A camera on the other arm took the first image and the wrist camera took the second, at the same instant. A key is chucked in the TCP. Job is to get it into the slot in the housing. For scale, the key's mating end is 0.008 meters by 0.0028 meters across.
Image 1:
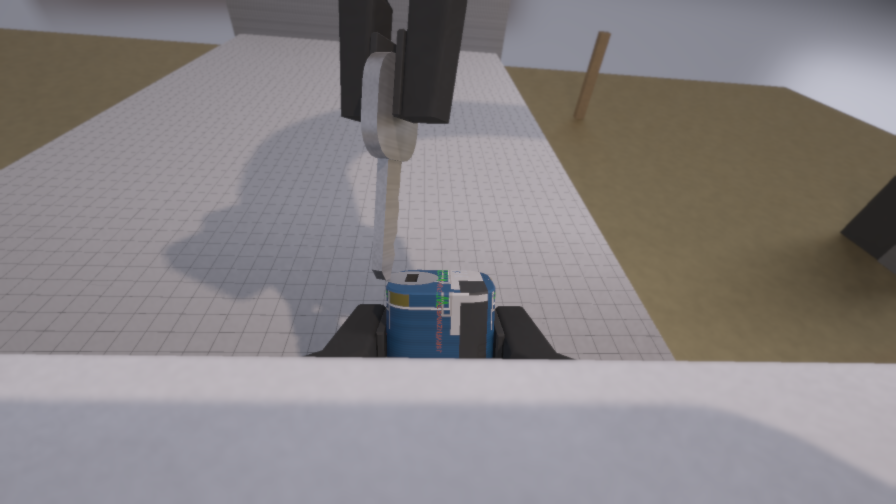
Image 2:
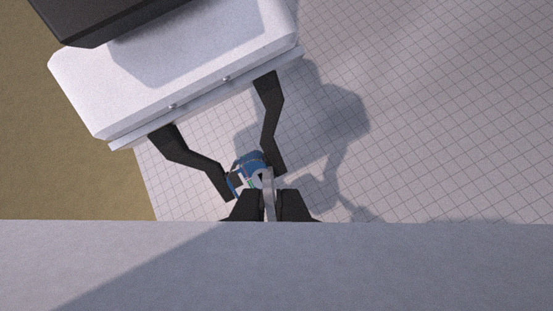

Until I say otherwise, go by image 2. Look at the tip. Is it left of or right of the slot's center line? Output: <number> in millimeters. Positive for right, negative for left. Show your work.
Tip at (270, 171), slot at (262, 178)
Gap along the axis ≈ 0.3 mm
Pushed straight in, it lands at (270, 170)
Its miss has a component of 9.5 px right
Scale that way ≈ 1.57 px/mm
Offset = 9.5 / 1.57 = 6.1 mm
Answer: 6.1
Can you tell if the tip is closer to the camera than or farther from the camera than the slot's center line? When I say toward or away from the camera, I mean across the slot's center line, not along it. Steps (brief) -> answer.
Image 2: tip at (270, 171), slot at (262, 178)
Image 1: tip at (383, 278), slot at (411, 277)
Let g be the gap along the axis, d the offset away from image 2's camera, and s the offset to the right in image 2
s ≈ 6.1 mm
In image 2 it looks -4.5 mm out along the axis: 0.31 g + 0.95 d - 0.06 s = -4.5
In image 1 it looks -0.1 mm out along the axis: 0.97 g + 0.23 d + 0.1 s = -0.1
Solving: g = 0.3 mm, d = -4.5 mm
Answer: Closer
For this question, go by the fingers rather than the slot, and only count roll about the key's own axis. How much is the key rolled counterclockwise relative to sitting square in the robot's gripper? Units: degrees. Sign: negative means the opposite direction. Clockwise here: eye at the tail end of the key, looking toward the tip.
10
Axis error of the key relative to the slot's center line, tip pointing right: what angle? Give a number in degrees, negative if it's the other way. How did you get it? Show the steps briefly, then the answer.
Tip at (270, 171)
50 mm back along its center line: (270, 206)
If it were straight, that would be at (277, 203)
The difference has a component of 7.9 px left
At about 2.36 px/mm, that's 7.9 / 2.36 = 3.3 mm
Its tail end leans asin(3.3 / 50) = 4° that way, so its tip points right
Answer: 4
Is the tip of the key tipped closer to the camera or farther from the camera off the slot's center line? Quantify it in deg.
Closer, 1°
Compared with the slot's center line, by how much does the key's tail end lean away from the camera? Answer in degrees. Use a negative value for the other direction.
1
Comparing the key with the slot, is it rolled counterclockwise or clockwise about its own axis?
Clockwise
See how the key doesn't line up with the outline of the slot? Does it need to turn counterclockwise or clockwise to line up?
counterclockwise
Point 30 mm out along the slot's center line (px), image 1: (412, 161)
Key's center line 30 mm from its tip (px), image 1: (390, 159)
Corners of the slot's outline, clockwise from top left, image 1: (407, 273), (418, 274), (416, 282), (404, 281)
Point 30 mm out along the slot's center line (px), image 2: (263, 196)
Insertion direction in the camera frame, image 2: [-0.08, -0.21, 0.97]
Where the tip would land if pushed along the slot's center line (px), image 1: (383, 279)
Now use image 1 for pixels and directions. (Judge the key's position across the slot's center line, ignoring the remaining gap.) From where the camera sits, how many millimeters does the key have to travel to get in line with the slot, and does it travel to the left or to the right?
7.4 mm, to the right
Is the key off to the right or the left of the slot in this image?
The left
